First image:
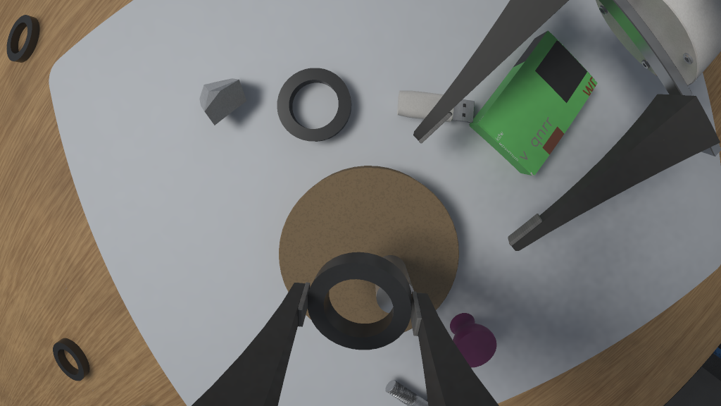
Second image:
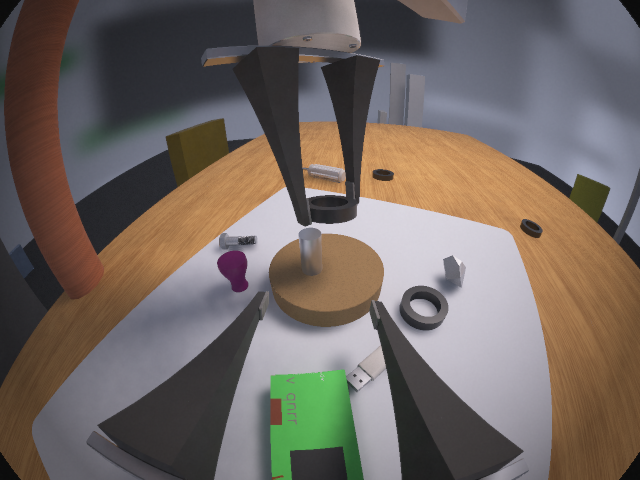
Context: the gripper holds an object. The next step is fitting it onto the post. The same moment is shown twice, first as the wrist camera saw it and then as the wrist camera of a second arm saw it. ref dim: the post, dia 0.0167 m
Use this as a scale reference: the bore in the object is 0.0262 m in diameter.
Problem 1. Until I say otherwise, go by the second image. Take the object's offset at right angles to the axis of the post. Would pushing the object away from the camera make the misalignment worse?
Yes

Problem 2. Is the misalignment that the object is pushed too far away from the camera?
Yes

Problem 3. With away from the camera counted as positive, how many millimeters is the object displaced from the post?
5.7 mm

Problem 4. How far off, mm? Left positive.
-14.7 mm

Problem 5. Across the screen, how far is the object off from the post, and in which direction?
14.7 mm to the right

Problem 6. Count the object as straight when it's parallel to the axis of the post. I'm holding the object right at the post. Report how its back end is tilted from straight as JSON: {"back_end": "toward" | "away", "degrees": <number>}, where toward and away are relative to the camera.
{"back_end": "away", "degrees": 11}

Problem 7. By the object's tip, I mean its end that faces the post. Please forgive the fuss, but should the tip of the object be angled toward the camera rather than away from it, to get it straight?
No
